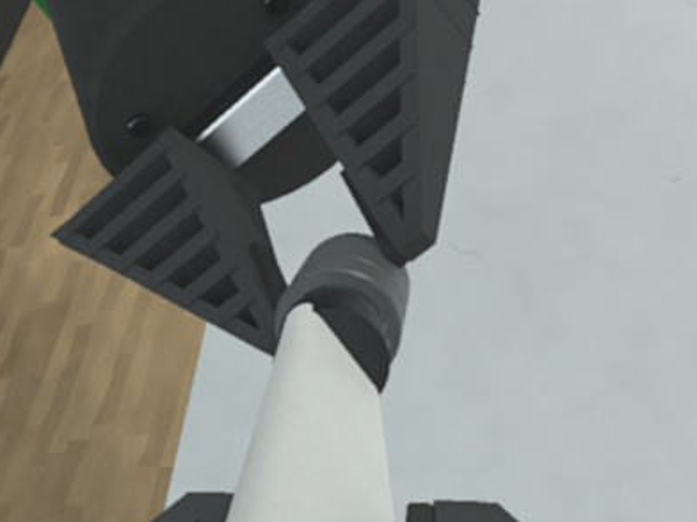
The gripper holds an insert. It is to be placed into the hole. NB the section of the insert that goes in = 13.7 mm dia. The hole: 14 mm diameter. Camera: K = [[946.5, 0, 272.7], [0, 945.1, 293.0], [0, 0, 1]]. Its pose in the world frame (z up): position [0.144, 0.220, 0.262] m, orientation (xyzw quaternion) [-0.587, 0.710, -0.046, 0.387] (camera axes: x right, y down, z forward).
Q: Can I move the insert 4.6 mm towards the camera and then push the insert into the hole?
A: No. That move goes the wrong way. Tilt the insert's rear end 5.9° left and 2.7° away from the camera, pivoting on its leading end. Move the insert 4.6 mm away from the camera. Then slide it straight in.
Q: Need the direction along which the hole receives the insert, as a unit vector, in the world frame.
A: [0.79, 0.11, -0.60]
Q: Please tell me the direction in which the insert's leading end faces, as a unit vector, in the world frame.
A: [0.80, 0.22, -0.56]
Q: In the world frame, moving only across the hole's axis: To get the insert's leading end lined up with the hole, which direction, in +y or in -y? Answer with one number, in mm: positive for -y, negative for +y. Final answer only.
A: -3.2
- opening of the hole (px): (336, 330)
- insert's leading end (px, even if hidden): (332, 339)
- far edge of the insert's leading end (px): (315, 384)
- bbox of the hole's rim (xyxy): [288, 284, 384, 376]
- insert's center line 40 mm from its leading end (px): (324, 488)
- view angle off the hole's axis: 19.9°
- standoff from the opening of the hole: 16.0 mm
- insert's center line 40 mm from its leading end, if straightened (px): (272, 489)
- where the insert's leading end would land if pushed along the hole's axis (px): (347, 302)
